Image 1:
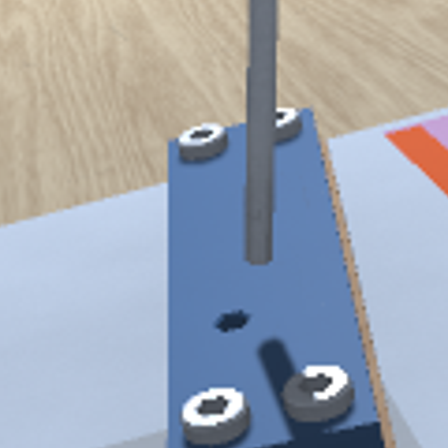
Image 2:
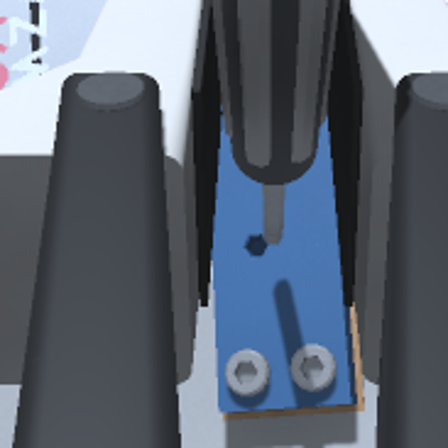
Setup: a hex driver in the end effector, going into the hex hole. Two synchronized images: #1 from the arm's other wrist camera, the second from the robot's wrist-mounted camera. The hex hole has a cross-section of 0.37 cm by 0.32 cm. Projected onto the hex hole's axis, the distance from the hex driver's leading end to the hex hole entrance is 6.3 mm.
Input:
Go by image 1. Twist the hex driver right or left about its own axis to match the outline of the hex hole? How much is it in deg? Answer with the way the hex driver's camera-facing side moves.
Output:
Can't tell exactly from this view: somewhere between 15° left and 16° right. I'd look again from closer, or from another side.
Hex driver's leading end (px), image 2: (273, 236)
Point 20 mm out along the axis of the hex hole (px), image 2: (219, 225)
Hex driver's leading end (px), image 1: (258, 261)
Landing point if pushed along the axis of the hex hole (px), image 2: (282, 243)
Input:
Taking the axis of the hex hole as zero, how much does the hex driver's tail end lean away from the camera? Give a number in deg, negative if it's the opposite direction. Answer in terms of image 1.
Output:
+5
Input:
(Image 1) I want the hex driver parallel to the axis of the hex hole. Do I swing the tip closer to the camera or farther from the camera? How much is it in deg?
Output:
Farther, 5°
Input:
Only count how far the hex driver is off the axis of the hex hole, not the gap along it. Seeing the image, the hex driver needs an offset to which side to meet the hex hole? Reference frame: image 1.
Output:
The left
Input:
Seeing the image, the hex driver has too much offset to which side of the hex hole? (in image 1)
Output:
The right
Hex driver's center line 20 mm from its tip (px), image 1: (261, 80)
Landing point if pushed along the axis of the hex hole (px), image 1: (271, 311)
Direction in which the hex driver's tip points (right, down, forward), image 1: [-0.01, 0.95, 0.31]
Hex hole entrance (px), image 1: (232, 321)
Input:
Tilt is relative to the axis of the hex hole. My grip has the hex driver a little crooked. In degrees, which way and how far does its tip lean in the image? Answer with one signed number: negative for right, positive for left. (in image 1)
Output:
15°
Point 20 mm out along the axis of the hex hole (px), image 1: (186, 157)
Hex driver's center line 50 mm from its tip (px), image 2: (274, 112)
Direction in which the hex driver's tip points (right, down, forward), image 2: [0.00, 0.42, 0.91]
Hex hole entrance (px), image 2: (255, 246)
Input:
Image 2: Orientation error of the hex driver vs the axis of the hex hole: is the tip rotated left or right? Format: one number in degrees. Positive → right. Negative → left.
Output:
-14
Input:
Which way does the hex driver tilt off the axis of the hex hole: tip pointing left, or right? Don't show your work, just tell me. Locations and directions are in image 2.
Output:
Left
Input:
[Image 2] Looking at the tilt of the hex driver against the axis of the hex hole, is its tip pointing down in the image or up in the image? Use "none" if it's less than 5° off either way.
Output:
Down
